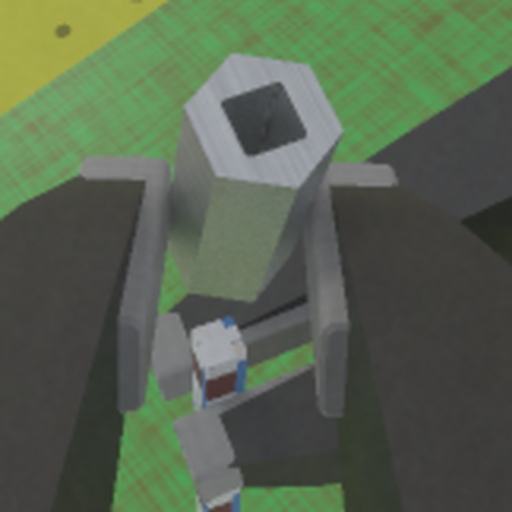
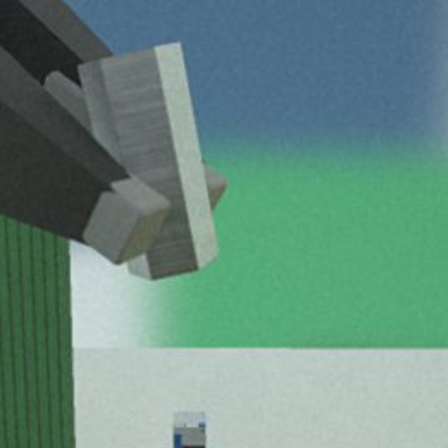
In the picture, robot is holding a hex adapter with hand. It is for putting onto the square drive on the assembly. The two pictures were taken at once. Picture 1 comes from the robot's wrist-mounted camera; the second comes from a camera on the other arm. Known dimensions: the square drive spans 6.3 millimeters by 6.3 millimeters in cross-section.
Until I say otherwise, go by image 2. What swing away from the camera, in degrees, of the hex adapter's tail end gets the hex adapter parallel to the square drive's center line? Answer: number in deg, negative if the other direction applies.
+2

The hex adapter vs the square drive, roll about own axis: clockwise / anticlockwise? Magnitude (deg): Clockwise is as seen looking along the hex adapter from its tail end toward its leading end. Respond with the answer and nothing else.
3° anticlockwise
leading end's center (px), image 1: x=227, y=244
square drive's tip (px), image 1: x=218, y=341
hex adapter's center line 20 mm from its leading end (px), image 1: x=247, y=175
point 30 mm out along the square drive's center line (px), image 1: x=219, y=227
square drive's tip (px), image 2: x=189, y=419
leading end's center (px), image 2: x=174, y=265
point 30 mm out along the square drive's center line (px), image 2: x=189, y=265
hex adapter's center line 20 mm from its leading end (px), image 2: x=148, y=144
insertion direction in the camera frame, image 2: [0.00, 0.90, 0.43]
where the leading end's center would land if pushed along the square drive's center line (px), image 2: x=175, y=419
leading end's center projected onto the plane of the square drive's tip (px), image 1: x=225, y=357
